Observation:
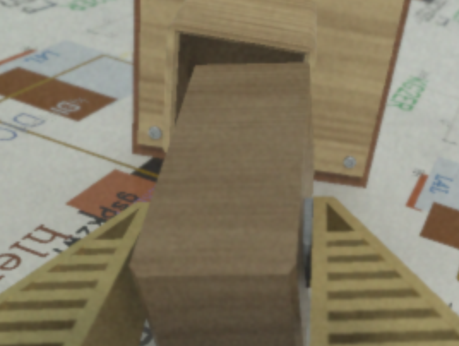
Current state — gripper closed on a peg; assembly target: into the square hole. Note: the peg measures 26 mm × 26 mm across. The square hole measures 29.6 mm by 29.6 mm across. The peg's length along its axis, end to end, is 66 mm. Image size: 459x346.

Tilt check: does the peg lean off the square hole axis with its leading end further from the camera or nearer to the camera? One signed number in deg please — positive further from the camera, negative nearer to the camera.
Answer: -8
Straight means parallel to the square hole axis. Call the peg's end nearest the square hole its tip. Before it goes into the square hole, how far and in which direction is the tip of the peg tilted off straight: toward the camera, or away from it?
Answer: 8° toward the camera
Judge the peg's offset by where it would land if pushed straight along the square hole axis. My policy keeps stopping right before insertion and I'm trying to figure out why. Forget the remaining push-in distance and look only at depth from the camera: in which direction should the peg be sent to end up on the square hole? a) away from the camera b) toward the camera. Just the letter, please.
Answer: a
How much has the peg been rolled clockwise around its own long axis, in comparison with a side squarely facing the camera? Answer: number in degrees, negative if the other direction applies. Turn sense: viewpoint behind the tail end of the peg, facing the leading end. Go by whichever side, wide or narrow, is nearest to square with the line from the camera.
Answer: -14
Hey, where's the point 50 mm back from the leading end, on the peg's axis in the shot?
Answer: (234, 255)
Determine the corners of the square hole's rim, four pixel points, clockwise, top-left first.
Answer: (178, 34), (305, 55), (287, 164), (173, 147)
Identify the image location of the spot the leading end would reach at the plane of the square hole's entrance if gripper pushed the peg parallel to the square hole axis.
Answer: (259, 103)
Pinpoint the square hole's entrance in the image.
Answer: (236, 103)
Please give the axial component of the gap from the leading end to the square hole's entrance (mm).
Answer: 4.1 mm
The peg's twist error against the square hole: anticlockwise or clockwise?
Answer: The twist error is anticlockwise.
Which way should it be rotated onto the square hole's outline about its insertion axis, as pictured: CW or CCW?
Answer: CW
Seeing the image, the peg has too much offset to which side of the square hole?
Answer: The right
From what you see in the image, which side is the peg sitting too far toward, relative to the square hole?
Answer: The right
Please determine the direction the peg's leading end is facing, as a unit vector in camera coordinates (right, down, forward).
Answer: [0.00, -0.67, 0.74]
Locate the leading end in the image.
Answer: (258, 110)
